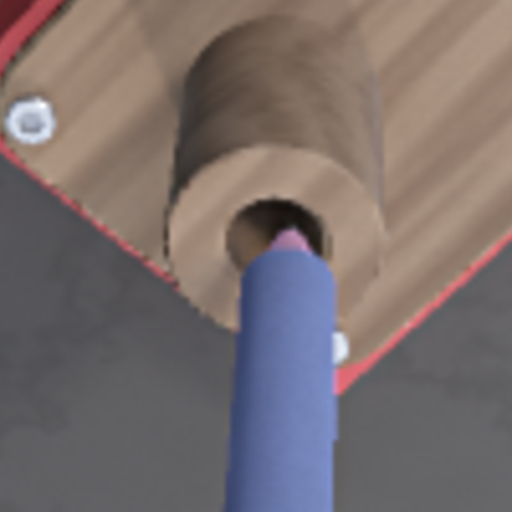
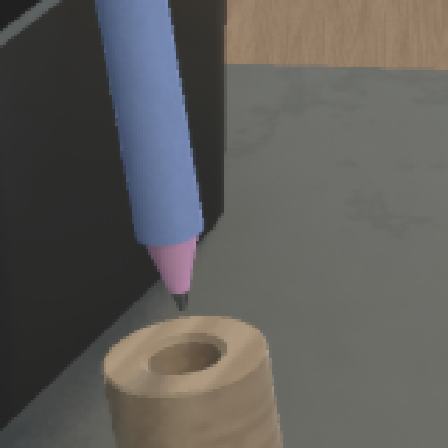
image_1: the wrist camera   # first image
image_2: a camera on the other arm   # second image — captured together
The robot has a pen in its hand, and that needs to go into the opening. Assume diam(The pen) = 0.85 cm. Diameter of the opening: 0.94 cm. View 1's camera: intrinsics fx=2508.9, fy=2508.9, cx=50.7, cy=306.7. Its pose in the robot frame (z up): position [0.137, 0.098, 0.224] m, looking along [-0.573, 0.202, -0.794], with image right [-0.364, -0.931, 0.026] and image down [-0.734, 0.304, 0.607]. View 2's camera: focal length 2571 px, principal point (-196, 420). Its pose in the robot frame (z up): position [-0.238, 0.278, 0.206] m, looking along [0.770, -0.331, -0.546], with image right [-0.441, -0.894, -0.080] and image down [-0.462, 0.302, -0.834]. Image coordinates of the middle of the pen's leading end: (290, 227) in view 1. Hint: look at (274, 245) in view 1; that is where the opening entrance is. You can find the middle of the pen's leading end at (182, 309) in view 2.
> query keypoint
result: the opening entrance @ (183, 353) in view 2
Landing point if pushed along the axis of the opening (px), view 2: (187, 336)
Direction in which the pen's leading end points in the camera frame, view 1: [0.10, -0.52, 0.85]
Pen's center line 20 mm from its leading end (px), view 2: (159, 166)
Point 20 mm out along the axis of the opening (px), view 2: (159, 212)
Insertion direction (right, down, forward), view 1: [0.10, -0.52, 0.85]
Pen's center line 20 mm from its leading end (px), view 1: (285, 341)

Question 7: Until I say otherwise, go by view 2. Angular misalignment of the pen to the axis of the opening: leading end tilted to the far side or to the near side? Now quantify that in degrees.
0°

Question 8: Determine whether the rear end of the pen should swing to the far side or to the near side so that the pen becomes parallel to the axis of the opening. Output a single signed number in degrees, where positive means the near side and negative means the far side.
0
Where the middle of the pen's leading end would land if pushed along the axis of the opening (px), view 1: (291, 206)

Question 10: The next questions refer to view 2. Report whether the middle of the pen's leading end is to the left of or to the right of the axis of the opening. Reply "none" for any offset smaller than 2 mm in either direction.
none
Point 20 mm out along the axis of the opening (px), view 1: (268, 358)

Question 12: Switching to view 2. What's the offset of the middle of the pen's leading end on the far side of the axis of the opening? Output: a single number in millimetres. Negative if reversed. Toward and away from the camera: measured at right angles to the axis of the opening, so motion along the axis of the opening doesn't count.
4.5

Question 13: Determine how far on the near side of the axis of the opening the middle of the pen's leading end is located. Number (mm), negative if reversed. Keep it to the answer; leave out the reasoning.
-4.5

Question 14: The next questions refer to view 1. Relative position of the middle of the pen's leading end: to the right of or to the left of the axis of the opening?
Right

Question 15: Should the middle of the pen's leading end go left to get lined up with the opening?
Yes
